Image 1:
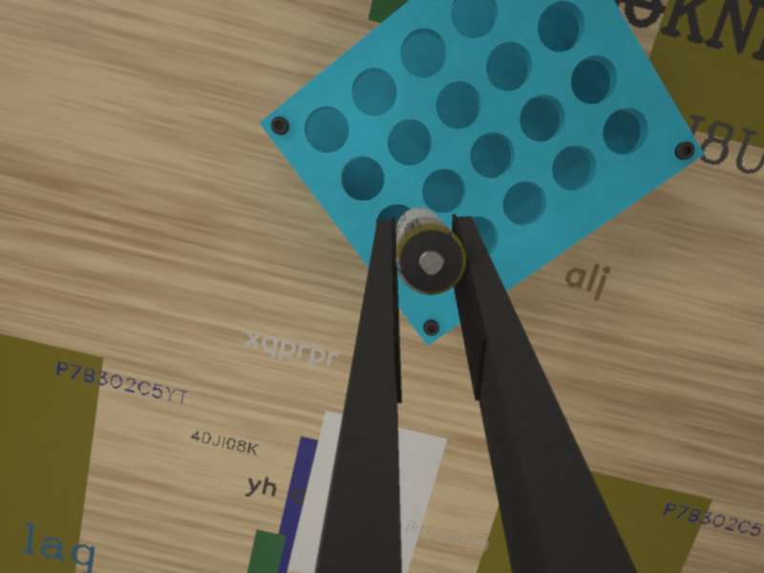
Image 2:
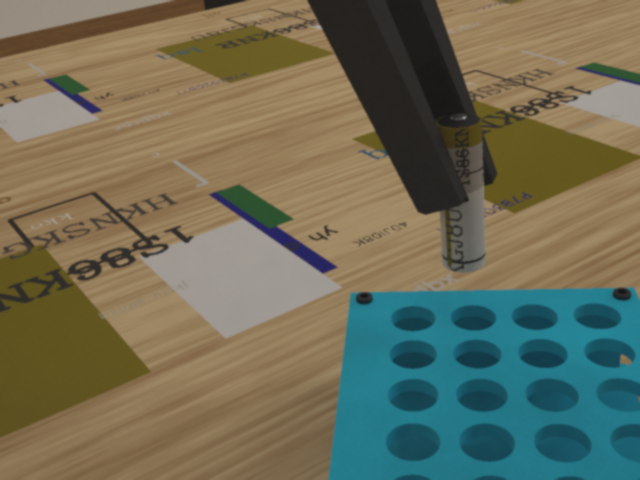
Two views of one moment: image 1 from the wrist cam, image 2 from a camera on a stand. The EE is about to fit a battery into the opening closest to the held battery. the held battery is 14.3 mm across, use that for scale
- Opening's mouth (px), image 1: (397, 225)
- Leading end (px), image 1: (419, 230)
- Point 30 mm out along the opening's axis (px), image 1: (398, 232)
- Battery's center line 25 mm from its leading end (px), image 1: (423, 242)
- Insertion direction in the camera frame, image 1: [0.01, -0.19, 0.98]
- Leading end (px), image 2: (463, 262)
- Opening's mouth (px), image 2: (473, 317)
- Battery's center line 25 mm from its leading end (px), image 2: (461, 194)
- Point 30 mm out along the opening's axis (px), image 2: (473, 243)
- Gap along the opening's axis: 25.8 mm
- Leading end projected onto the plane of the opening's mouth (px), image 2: (464, 326)
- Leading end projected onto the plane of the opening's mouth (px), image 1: (414, 224)
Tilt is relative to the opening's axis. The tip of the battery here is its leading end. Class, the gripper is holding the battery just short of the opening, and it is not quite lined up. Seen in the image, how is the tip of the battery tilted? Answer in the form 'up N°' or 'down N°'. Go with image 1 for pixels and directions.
up 3°
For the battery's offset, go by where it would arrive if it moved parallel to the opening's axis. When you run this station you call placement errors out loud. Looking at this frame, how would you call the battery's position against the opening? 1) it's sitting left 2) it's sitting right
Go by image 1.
2
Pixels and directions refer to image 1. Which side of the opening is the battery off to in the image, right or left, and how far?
Right, 6.5 mm
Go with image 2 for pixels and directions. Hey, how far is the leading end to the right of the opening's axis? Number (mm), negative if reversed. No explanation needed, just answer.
-3.2
